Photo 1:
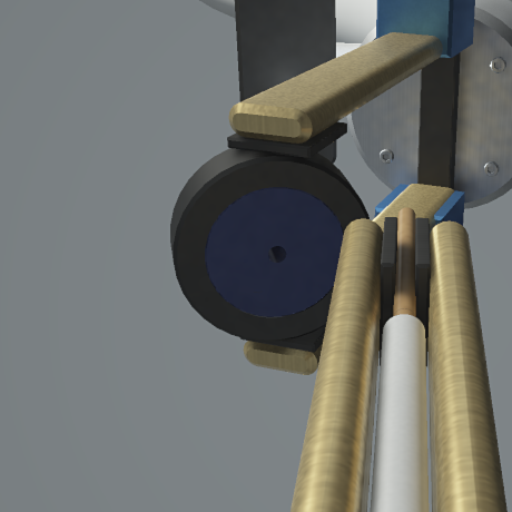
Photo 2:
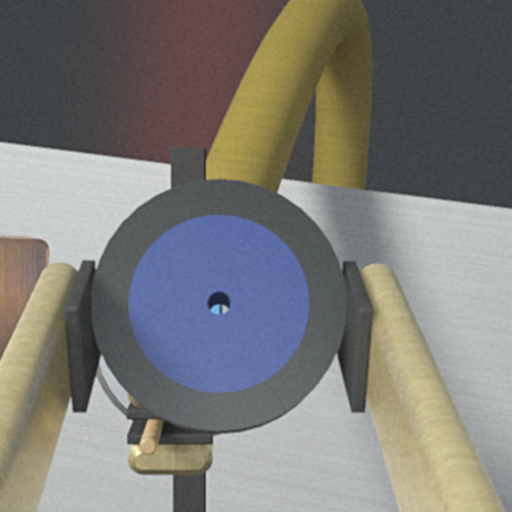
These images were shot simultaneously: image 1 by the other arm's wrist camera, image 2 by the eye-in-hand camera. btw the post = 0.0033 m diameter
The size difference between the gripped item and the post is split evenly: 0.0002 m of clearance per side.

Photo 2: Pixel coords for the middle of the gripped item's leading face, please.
(219, 315)
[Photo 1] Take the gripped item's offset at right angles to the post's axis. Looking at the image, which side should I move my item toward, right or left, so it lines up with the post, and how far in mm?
Right, 23 mm
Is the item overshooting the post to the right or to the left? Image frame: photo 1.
left
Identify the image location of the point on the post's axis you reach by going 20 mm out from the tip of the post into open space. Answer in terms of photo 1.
(407, 182)
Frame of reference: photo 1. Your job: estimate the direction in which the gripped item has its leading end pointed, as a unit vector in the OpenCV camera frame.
[0.30, 0.44, -0.85]
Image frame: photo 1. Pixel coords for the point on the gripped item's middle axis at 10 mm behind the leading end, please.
(270, 236)
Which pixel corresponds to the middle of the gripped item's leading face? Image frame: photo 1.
(277, 254)
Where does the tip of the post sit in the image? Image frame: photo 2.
(148, 447)
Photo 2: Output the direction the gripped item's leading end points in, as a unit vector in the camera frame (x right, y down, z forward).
[-0.01, 0.12, 0.99]
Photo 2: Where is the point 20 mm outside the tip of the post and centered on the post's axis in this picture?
(139, 476)
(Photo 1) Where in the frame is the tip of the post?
(406, 215)
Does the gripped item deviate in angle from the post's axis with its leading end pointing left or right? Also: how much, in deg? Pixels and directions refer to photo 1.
16° right
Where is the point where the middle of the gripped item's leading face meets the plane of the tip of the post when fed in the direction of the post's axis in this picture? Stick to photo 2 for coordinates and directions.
(219, 308)
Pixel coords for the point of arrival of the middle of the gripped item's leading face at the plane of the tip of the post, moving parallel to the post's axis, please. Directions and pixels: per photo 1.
(269, 277)
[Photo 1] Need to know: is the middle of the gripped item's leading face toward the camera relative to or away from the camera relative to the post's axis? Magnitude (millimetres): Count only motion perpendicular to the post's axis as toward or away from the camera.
19 mm away
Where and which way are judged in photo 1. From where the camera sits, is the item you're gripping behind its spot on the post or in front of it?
Behind
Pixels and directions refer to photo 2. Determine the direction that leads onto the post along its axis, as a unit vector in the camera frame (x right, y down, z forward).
[-0.03, -0.17, 0.99]
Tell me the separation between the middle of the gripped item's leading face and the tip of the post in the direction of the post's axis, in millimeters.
12
